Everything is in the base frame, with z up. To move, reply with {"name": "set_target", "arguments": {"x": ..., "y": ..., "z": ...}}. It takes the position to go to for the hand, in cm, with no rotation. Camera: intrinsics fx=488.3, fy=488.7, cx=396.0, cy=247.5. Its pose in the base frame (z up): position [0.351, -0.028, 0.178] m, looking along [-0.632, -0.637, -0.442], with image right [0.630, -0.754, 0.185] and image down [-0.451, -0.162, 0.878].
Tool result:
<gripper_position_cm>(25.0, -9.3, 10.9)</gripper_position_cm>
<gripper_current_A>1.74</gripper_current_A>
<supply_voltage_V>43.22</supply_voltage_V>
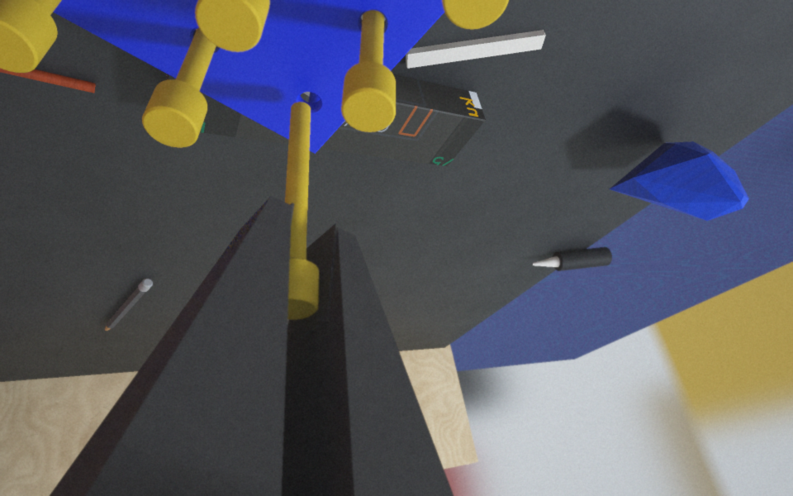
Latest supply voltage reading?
43.22 V
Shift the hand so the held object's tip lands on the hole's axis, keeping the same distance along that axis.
{"name": "set_target", "arguments": {"x": 25.0, "y": -9.6, "z": 11.0}}
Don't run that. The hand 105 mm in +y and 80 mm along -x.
{"name": "set_target", "arguments": {"x": 17.0, "y": 1.2, "z": 10.9}}
